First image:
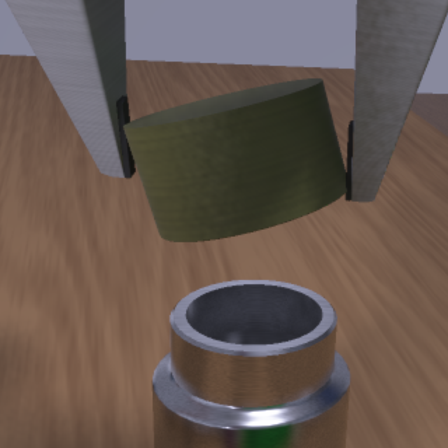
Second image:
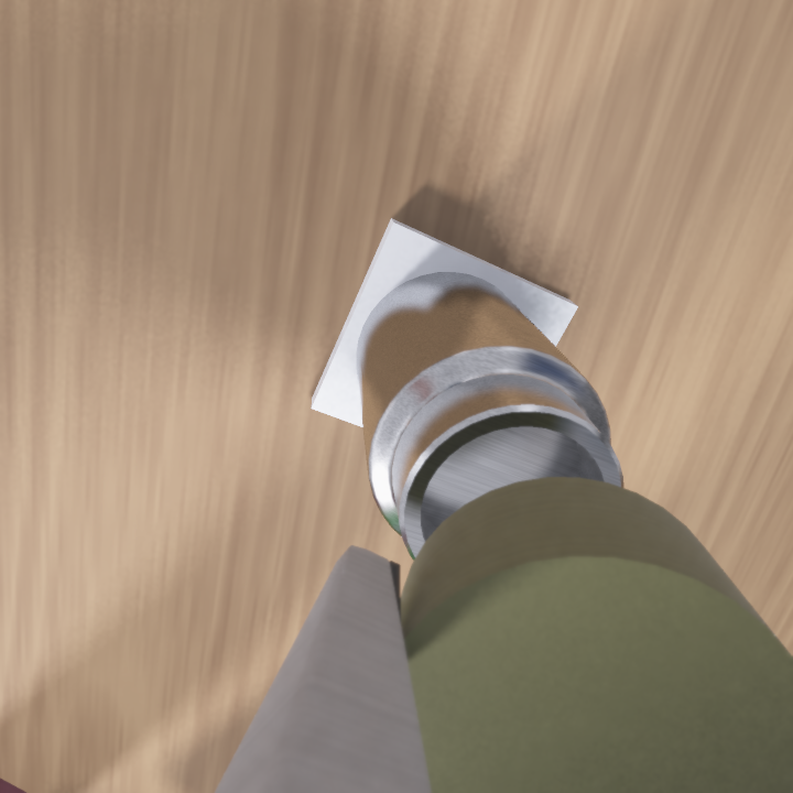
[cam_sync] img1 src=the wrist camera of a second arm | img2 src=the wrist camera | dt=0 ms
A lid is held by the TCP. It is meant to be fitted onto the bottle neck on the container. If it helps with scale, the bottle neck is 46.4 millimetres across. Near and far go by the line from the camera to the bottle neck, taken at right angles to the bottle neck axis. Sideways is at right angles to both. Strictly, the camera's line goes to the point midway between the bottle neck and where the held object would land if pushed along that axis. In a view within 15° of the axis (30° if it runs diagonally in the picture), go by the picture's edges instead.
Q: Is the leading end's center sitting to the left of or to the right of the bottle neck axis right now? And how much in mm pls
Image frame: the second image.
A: Left, 1.4 mm

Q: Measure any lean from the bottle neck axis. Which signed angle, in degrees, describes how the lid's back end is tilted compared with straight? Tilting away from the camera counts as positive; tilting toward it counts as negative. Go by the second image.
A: -17°

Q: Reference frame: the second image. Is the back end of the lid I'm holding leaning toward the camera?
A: Yes.

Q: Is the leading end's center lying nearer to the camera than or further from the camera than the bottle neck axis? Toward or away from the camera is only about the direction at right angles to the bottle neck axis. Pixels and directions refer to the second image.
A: Further

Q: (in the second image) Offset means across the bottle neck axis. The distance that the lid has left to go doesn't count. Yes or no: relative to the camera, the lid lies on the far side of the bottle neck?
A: Yes

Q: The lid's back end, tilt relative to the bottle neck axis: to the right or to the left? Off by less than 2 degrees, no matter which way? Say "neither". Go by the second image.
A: Left

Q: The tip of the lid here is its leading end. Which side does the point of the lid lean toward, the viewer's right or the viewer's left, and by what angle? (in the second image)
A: The viewer's right, 6°
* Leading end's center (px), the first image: (256, 208)
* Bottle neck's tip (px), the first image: (255, 312)
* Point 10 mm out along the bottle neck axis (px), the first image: (256, 280)
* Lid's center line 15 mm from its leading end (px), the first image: (240, 154)
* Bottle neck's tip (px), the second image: (513, 511)
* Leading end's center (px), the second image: (560, 632)
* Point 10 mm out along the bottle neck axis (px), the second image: (527, 541)
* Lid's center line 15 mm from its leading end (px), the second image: (572, 690)
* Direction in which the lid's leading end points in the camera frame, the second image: [0.13, -0.18, 0.97]
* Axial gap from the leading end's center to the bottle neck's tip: 32.1 mm
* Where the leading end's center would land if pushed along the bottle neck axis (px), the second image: (509, 517)
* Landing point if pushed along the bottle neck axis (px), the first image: (254, 314)

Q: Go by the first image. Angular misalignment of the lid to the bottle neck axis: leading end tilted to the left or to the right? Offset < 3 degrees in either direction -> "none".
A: Right

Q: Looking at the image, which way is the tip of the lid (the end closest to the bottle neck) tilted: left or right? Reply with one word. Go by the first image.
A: right

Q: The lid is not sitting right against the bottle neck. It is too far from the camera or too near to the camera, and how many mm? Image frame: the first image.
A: Too near to the camera, by 1.5 mm.

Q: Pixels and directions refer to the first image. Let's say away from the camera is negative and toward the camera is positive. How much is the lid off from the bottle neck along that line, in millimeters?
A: +1.5 mm
